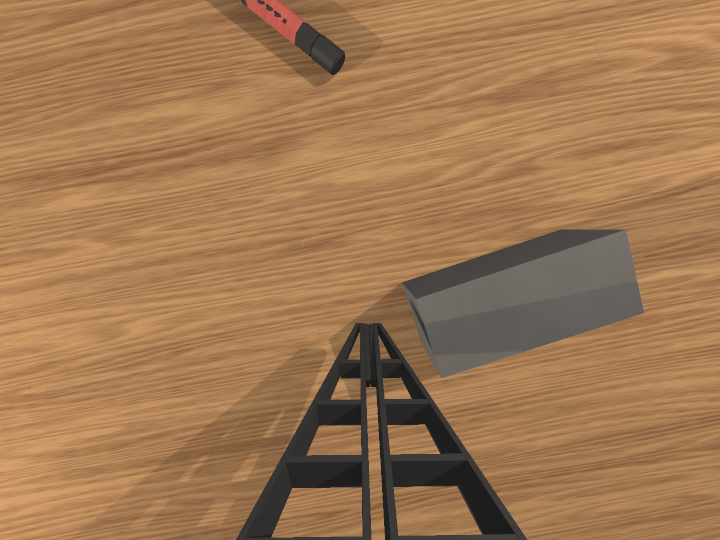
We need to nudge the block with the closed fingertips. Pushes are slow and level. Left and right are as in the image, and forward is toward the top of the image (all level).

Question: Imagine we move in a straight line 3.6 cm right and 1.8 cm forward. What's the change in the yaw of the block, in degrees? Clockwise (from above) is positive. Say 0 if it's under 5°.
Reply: 9

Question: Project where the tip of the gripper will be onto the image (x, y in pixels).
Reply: (451, 286)

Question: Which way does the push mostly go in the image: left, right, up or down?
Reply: right

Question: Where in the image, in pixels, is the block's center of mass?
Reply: (507, 295)

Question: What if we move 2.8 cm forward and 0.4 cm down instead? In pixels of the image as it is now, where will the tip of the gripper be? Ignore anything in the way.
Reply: (368, 261)
